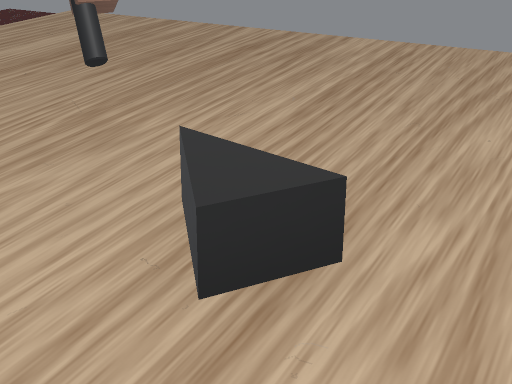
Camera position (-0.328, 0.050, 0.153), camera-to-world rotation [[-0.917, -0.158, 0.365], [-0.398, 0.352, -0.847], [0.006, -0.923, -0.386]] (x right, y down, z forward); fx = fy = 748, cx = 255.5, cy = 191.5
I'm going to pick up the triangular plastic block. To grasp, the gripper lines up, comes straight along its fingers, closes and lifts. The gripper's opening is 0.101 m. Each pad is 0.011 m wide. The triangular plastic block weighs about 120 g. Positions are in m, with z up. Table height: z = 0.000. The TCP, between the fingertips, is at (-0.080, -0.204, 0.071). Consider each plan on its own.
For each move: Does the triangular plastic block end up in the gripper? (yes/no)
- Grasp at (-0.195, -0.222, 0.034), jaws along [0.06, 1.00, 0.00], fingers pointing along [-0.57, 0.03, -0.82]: yes
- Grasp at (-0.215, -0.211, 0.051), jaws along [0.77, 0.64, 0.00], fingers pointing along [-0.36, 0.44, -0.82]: no
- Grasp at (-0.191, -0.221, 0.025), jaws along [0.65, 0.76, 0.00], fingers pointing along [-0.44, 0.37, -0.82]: yes
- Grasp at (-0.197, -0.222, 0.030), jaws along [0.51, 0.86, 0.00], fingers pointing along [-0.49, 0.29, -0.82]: yes
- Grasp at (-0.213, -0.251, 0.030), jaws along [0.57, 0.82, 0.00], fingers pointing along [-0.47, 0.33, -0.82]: yes
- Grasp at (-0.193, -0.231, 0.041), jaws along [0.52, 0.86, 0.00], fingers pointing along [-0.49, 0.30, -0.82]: no
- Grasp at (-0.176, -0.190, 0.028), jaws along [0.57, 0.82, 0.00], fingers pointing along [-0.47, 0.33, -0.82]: no
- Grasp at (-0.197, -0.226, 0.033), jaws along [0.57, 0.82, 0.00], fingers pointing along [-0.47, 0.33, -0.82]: yes
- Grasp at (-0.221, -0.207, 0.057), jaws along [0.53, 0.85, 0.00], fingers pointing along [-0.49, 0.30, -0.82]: no
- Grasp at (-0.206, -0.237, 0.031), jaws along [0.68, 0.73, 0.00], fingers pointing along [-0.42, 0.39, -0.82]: yes
